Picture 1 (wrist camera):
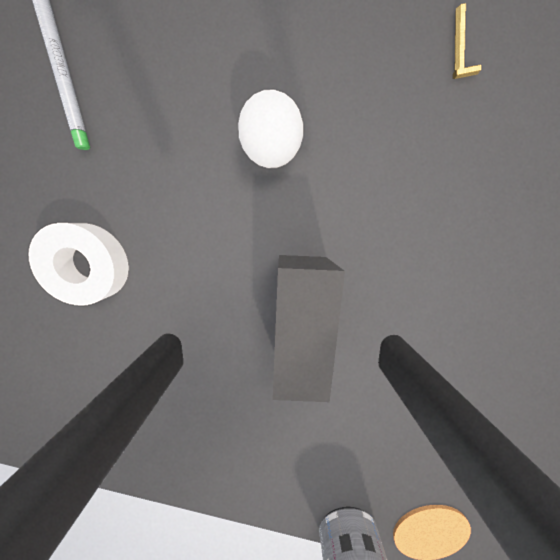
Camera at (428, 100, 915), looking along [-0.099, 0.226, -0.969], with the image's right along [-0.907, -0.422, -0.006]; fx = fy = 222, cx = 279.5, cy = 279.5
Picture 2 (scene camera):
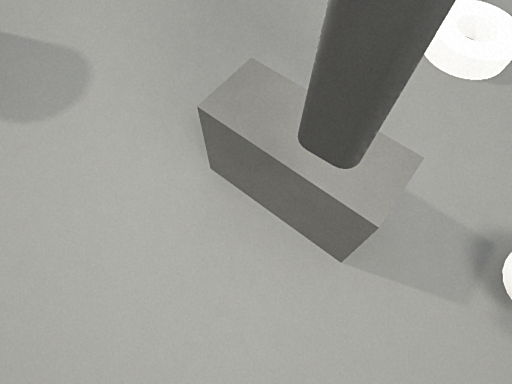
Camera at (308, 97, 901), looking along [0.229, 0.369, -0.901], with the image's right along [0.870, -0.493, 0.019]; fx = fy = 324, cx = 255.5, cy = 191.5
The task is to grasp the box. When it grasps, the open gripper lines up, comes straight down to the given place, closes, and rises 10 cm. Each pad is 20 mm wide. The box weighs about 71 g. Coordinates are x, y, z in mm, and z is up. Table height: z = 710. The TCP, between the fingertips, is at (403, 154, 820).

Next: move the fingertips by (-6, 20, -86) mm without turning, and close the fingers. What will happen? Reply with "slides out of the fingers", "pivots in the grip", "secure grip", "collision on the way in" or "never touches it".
secure grip

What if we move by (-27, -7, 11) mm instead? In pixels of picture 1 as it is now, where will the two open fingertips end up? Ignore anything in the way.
(237, 375) and (452, 377)

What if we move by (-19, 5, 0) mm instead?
(216, 374) and (406, 375)

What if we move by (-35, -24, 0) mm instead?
(269, 338) and (469, 339)

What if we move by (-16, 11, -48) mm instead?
(228, 336) and (361, 336)
